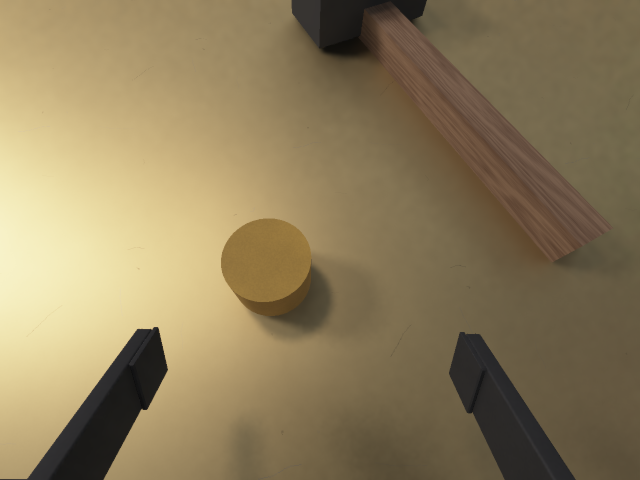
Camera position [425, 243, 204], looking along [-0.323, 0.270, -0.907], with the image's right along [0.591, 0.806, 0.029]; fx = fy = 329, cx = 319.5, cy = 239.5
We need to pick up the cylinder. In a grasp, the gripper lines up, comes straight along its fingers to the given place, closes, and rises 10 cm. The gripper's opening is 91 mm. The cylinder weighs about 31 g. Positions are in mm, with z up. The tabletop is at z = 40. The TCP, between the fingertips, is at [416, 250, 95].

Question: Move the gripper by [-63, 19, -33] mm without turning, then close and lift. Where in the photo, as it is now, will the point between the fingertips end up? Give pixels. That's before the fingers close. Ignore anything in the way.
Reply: [266, 224]

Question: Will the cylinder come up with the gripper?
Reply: Yes

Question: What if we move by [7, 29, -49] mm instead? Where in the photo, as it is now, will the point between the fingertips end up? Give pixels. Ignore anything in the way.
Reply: [369, 336]
